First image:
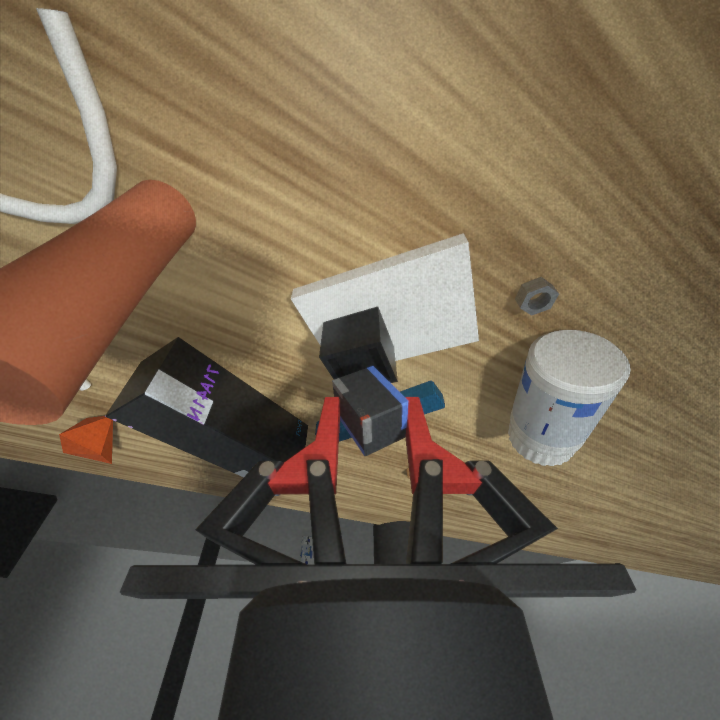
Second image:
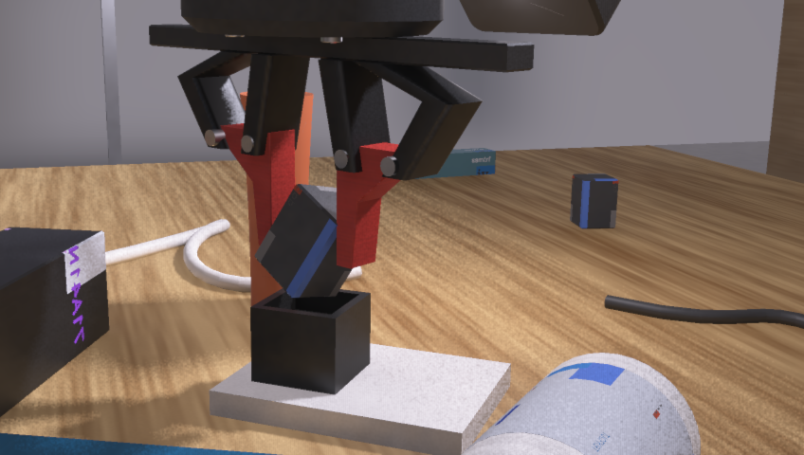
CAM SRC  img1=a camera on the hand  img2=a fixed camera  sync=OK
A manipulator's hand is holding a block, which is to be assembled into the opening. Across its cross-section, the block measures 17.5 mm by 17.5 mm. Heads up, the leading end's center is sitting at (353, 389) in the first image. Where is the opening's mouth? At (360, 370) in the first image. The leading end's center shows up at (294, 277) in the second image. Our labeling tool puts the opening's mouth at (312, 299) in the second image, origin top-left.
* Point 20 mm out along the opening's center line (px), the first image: (360, 412)
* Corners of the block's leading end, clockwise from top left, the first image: (333, 380), (370, 366), (371, 397), (337, 411)
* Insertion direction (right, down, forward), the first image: [0.00, -0.73, 0.68]
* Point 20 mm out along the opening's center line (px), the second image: (311, 228)
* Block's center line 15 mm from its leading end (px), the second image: (320, 233)
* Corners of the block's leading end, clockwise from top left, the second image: (256, 259), (297, 259), (331, 296), (291, 297)
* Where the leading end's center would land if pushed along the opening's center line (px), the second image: (294, 301)
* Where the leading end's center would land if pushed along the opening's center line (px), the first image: (353, 376)
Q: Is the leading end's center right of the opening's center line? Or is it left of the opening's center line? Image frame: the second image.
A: Left
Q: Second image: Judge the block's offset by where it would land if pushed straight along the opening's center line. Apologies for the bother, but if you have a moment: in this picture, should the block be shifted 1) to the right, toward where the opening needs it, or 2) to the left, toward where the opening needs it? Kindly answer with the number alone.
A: 1
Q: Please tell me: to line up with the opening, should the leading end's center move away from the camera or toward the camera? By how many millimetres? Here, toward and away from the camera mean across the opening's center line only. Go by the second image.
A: 1 mm away
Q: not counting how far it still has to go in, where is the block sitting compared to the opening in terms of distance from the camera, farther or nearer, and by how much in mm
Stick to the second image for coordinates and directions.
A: nearer, 1 mm
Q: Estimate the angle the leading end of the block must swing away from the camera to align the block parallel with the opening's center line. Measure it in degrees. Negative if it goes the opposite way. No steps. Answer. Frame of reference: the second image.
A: -12
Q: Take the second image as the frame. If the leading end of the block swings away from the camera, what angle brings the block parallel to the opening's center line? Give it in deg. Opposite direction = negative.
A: -12
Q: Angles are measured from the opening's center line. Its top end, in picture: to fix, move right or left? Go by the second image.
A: left
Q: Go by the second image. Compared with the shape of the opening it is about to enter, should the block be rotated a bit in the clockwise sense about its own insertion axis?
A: No
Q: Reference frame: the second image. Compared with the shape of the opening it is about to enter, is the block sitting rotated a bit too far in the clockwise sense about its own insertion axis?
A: Yes
